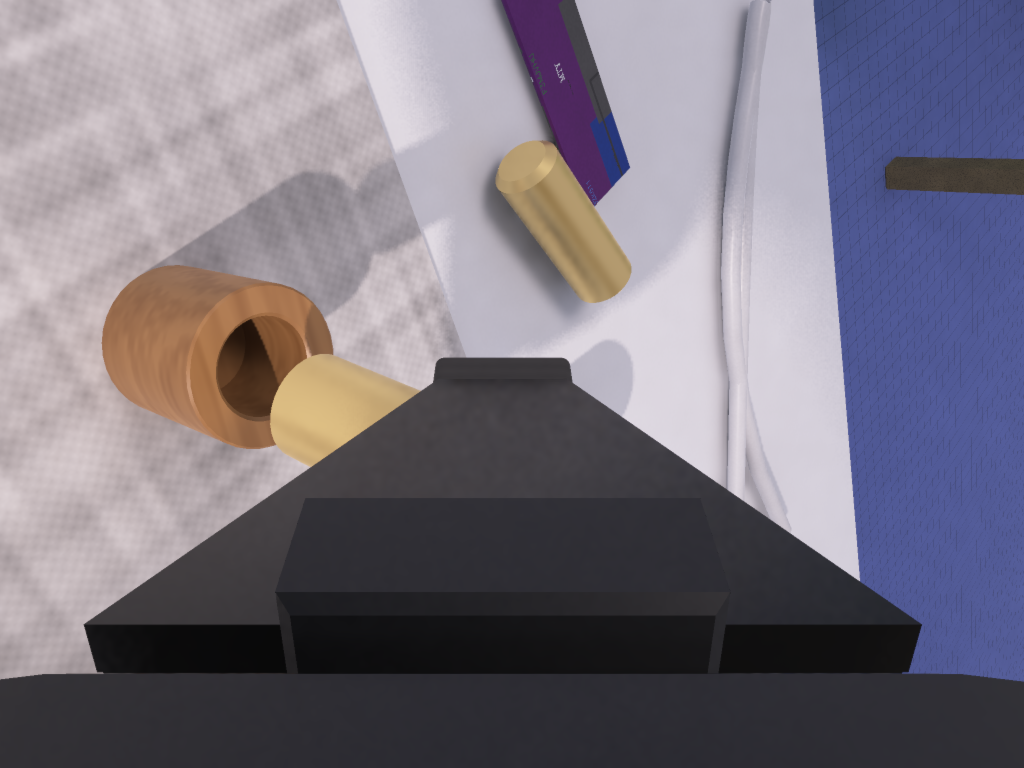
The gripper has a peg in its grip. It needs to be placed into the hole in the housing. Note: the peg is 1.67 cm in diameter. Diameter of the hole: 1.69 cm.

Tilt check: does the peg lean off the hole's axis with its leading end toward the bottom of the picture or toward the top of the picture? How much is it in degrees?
up, 5 degrees
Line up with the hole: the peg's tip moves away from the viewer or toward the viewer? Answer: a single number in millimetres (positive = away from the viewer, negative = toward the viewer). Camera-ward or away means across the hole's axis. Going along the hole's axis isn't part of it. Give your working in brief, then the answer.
Leading end at (305, 402), hole at (266, 367)
Gap along the axis ≈ 14.5 mm
Pushed straight in, it lands at (253, 385)
Its miss has a component of 5.8 px toward the viewer
Scale that way ≈ 5.22 px/mm
Offset = 5.8 / 5.22 = 1.1 mm
So: +1.1
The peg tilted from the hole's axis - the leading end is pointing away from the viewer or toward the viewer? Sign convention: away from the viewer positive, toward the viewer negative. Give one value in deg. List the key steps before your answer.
If it were straight, the peg would be seen about 37° from end-on
It's seen about 46° from end-on
Its back end leans 46 - 37 = 9° away from the viewer, so its leading end points toward the viewer
So: -9
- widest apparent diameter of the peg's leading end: 83 px
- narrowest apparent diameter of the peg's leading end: 58 px
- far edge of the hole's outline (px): (306, 380)
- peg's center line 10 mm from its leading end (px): (350, 423)
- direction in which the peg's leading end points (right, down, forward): [-0.78, -0.30, 0.55]
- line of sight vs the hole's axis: 34 degrees
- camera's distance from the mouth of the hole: 15.8 cm
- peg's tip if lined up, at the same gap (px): (318, 383)
